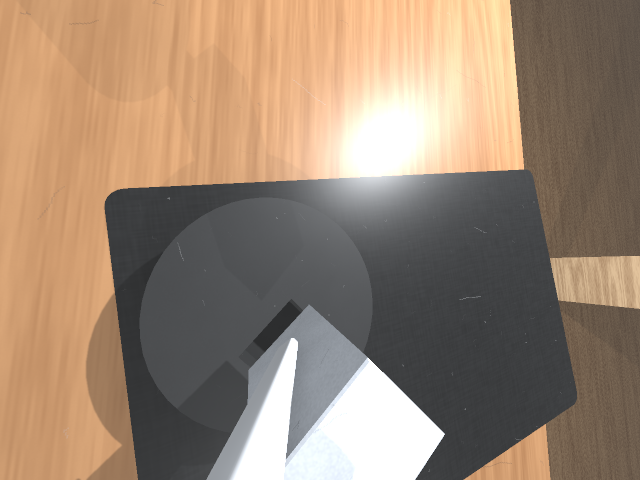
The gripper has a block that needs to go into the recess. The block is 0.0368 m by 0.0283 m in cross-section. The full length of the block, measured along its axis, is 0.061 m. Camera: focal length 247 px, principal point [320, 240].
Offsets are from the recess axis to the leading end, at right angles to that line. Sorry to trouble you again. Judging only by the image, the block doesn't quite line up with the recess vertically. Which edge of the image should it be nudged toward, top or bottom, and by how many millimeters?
Bottom, 5.3 mm
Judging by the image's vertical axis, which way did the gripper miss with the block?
Up
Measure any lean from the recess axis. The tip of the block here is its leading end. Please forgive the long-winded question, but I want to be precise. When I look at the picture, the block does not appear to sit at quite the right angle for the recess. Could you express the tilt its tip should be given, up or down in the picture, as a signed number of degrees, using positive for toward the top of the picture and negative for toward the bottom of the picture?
-3°
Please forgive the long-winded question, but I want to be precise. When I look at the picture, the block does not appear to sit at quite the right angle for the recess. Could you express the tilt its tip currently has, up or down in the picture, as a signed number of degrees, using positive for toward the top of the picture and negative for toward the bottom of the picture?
+3°
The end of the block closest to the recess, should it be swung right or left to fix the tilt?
It should be swung left.
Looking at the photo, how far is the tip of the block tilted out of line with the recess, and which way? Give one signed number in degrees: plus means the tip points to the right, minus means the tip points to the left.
5°
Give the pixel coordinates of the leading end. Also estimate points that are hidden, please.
[302, 356]
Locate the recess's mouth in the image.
[286, 345]
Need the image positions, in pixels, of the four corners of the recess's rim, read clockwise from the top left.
[291, 298], [328, 334], [281, 394], [238, 357]
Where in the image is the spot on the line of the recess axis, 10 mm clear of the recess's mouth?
[290, 350]
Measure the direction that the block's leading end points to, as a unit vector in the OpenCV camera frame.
[-0.26, 0.05, 0.96]
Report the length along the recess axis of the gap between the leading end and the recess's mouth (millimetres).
34.5 mm
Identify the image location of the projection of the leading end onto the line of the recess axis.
[303, 368]
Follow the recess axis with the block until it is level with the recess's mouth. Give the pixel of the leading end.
[285, 336]
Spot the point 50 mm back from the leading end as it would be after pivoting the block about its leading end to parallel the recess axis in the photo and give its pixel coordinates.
[356, 420]
